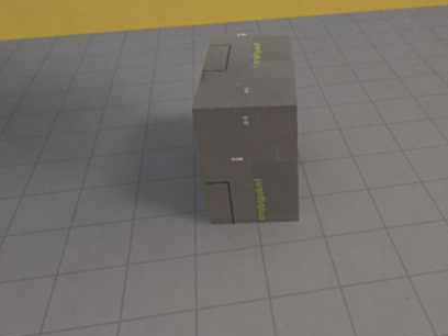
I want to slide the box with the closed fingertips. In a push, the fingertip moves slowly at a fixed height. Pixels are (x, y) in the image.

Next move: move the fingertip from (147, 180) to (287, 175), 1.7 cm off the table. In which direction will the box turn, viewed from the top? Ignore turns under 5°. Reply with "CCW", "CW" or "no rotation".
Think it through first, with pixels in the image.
In the image, it goes mostly right.
The center of mass is at (253, 123). Projected to the push's height, it's at (255, 147).
The push's line passes below the center of mass.
Pushing right, below the center of mass, turns it counterclockwise.
Answer: CCW
